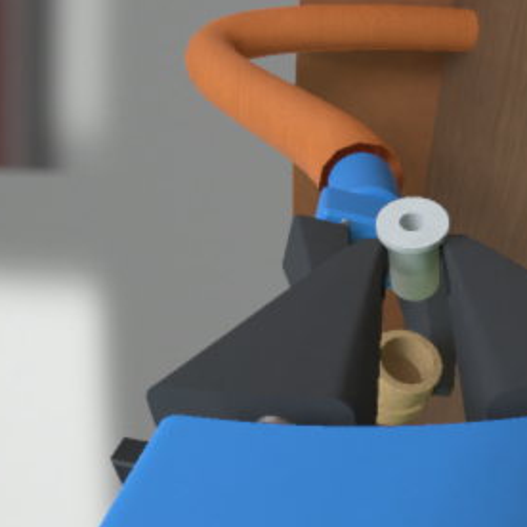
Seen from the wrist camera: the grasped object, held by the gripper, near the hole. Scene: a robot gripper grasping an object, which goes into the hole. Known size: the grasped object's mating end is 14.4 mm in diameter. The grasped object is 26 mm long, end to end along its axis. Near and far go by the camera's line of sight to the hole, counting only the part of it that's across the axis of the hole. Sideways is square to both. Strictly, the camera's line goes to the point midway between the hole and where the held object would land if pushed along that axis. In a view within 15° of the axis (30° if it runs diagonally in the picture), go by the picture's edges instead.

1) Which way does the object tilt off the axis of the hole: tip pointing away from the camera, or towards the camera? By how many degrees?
Away, 9°
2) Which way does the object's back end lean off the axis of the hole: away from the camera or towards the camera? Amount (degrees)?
Towards, 9°
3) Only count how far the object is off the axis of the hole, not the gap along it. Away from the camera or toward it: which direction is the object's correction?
Toward the camera.
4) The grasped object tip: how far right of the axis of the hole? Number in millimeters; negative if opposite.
-10
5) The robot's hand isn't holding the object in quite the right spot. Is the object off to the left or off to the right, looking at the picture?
It's off to the left.
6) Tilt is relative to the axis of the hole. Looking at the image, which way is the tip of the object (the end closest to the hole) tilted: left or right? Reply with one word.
right
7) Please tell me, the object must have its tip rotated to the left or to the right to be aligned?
To the left.
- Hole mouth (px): (407, 360)
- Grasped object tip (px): (414, 281)
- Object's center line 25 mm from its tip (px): (412, 223)
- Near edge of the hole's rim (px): (395, 380)
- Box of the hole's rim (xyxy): [380, 336, 433, 384]
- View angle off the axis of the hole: 35°
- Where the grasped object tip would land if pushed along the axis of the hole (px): (390, 327)
